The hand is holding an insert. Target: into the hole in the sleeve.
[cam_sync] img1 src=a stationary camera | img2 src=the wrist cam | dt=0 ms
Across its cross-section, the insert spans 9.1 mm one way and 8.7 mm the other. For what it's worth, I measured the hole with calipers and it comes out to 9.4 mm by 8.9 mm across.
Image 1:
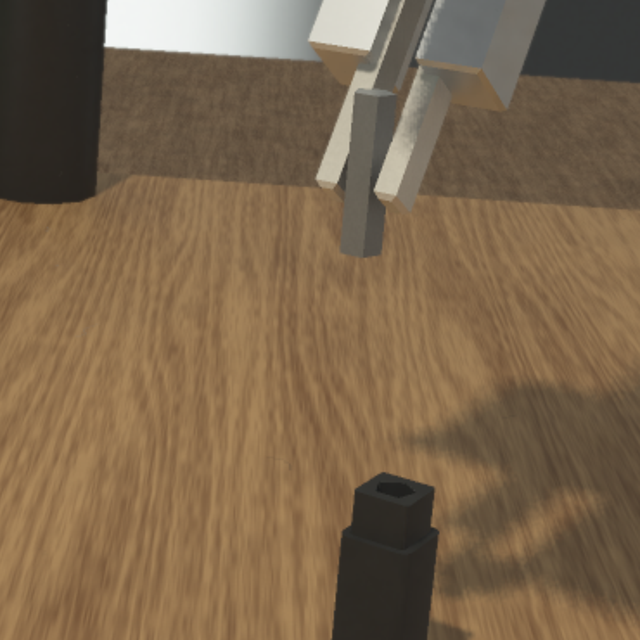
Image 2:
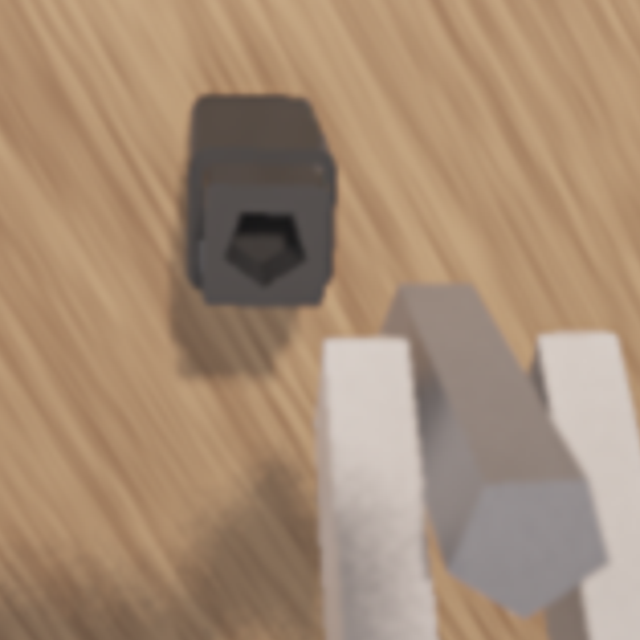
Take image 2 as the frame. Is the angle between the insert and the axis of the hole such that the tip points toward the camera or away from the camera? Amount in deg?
1° toward

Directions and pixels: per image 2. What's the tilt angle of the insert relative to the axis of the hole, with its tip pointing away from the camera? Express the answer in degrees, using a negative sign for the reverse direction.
-1

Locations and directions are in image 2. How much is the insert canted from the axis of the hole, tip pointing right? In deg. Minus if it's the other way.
0

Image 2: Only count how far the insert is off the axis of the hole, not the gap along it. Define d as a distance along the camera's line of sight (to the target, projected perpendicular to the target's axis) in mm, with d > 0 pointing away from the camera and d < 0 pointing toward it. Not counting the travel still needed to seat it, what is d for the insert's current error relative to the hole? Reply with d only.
-5.9

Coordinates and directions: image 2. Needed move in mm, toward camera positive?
-5.9 mm

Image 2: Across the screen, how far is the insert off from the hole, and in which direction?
12.3 mm to the right

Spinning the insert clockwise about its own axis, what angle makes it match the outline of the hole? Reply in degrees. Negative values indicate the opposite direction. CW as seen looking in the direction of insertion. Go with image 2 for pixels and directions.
1
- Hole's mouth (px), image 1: [395, 488]
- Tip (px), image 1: [359, 252]
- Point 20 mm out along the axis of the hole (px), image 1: [403, 406]
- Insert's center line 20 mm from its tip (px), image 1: [368, 162]
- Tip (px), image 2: [432, 331]
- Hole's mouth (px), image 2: [265, 247]
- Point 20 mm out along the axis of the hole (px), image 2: [274, 301]
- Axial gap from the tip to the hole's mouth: 56.1 mm
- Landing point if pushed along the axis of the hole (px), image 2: [356, 168]
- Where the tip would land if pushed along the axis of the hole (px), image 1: [337, 489]

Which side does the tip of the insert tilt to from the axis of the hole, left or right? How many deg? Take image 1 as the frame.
0°
